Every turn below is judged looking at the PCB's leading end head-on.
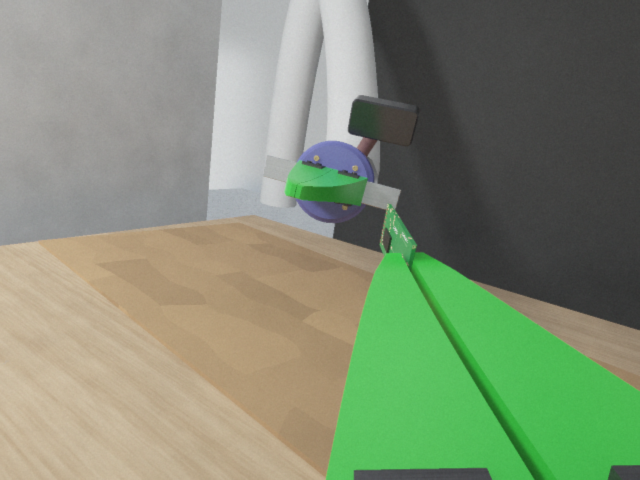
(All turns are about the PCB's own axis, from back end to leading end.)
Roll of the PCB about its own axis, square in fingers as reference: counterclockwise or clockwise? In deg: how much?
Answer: counterclockwise, 10 deg
